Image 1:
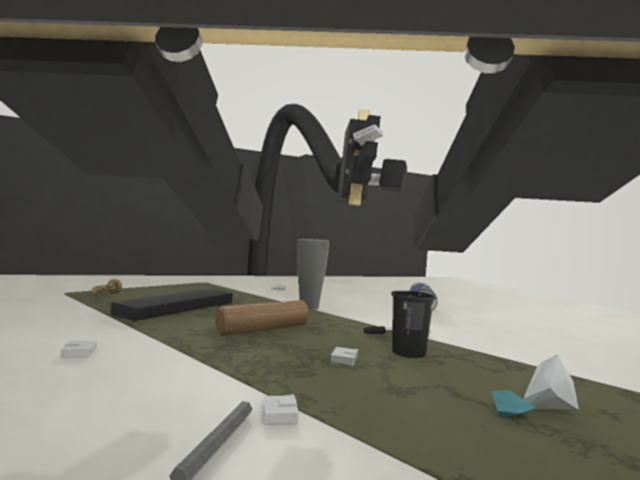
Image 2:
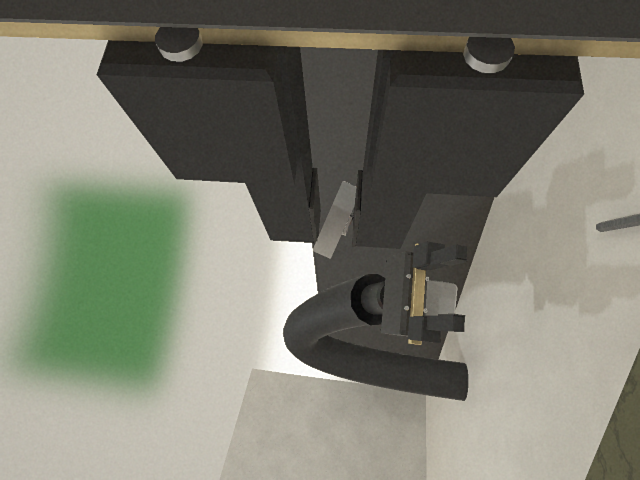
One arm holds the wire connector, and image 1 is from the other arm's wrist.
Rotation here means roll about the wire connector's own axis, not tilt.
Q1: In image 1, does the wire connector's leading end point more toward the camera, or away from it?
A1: toward

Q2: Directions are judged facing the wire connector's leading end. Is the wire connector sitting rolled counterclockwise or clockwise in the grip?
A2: counterclockwise

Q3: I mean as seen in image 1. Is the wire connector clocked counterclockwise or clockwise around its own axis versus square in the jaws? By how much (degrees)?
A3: counterclockwise, 20.3°

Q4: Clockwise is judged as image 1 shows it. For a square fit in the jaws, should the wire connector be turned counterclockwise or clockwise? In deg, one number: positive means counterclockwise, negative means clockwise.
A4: -20.3
